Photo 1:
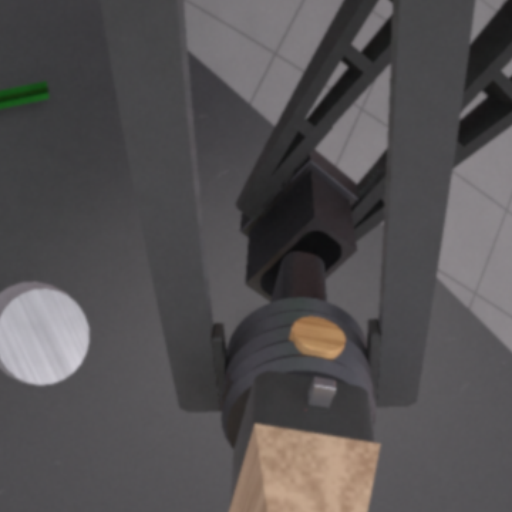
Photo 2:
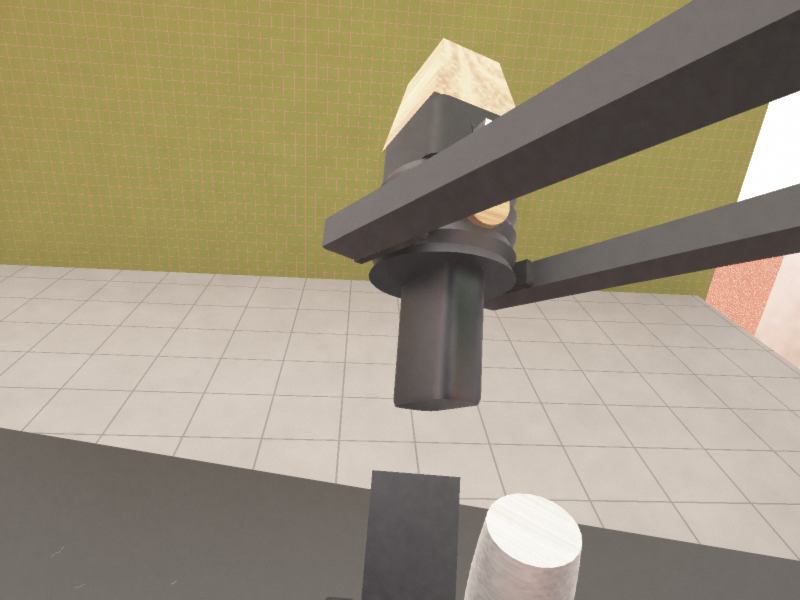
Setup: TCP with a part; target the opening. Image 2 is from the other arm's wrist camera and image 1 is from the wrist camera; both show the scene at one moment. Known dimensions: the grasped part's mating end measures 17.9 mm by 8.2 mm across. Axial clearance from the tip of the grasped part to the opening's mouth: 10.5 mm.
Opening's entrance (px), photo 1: (300, 267)
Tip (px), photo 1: (295, 289)
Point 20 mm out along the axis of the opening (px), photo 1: (302, 326)
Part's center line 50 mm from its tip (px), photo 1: (300, 486)
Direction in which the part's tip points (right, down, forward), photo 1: [-0.03, -0.66, 0.75]
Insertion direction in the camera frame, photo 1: [-0.03, -0.66, 0.75]
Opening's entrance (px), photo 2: (416, 473)
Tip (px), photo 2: (434, 405)
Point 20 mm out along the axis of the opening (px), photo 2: (424, 347)
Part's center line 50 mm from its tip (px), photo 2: (448, 135)
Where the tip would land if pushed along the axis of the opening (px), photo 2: (430, 474)
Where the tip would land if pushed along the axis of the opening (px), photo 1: (294, 260)
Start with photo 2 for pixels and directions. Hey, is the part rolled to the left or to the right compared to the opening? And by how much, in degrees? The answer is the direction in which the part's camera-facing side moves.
Right, 28 degrees
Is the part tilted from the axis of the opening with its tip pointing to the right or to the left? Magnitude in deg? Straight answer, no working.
0 degrees
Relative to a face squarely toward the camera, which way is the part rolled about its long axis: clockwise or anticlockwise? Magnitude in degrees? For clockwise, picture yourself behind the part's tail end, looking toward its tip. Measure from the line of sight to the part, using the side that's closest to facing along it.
Anticlockwise, 29 degrees
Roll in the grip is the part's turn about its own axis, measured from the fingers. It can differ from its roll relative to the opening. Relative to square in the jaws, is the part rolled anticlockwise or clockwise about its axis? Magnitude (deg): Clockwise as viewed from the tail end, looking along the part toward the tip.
Clockwise, 15 degrees
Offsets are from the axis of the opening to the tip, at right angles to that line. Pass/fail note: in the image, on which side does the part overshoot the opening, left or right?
Right
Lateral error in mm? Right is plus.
2.2 mm
